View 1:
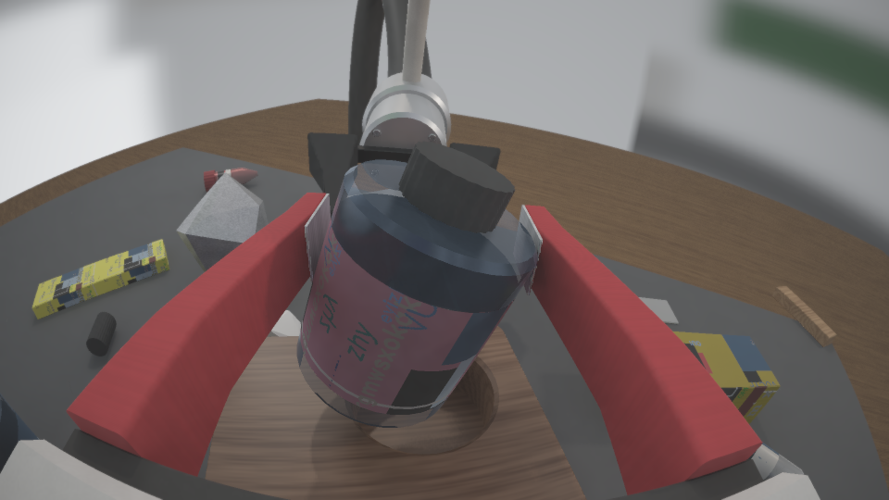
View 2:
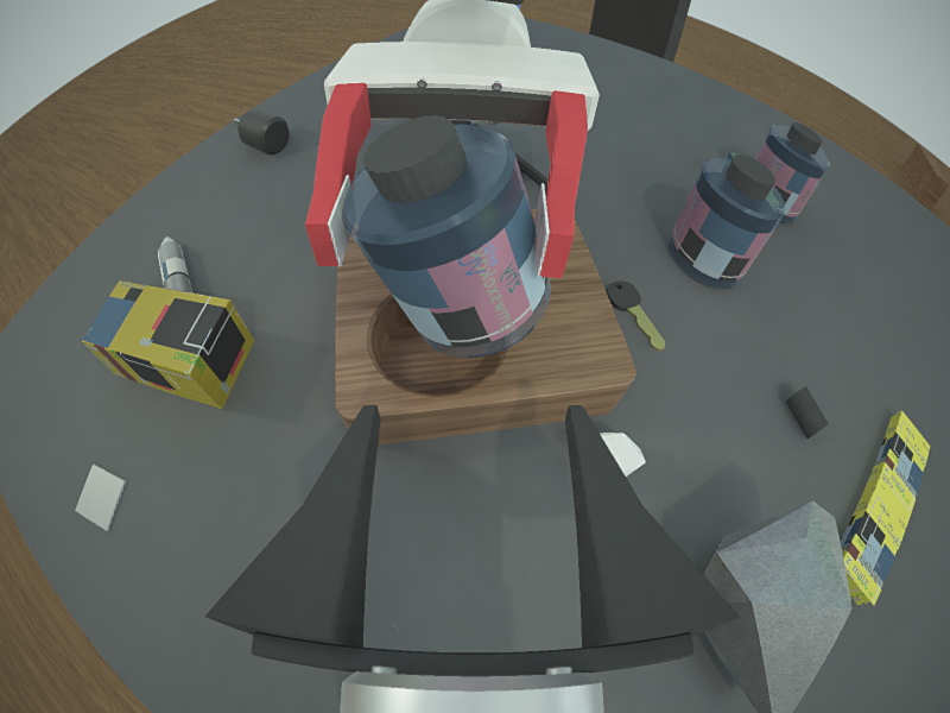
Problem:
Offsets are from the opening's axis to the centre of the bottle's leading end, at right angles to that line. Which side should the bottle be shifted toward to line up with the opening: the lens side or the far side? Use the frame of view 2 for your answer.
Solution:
the lens side

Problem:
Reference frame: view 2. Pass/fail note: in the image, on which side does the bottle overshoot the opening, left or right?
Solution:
Right

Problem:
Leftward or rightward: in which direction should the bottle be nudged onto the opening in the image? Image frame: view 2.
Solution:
Leftward

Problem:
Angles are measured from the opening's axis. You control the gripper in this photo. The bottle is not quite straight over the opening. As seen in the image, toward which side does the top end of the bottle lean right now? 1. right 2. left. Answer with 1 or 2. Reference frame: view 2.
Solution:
2

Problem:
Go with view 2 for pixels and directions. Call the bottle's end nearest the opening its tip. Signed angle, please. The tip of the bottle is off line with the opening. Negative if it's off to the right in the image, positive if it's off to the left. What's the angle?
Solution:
-19°

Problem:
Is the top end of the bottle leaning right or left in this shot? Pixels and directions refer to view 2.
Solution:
Left.
